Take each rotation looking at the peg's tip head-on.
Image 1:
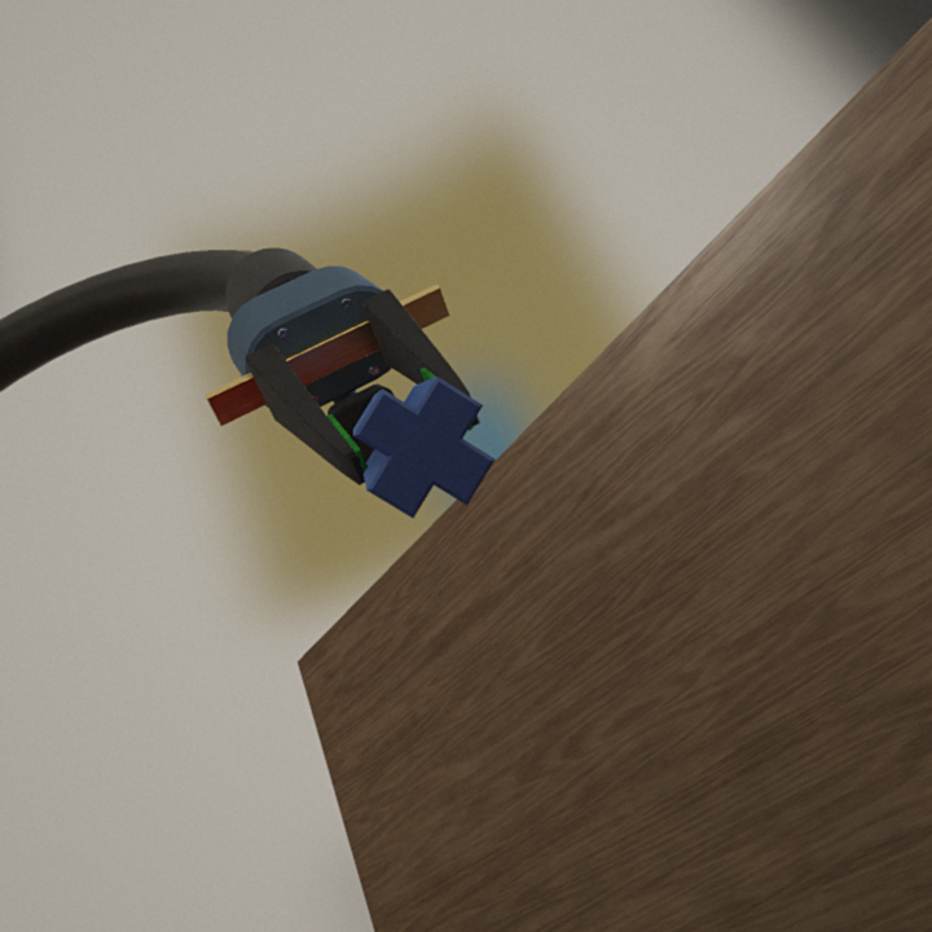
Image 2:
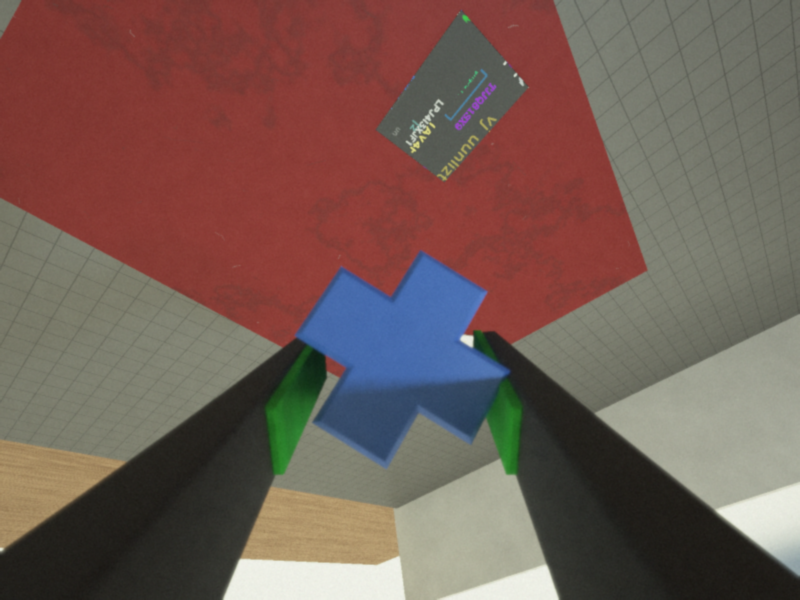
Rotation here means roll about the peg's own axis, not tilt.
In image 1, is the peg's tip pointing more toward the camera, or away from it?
toward

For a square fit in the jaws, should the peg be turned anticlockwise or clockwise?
clockwise

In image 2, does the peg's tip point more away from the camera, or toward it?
away
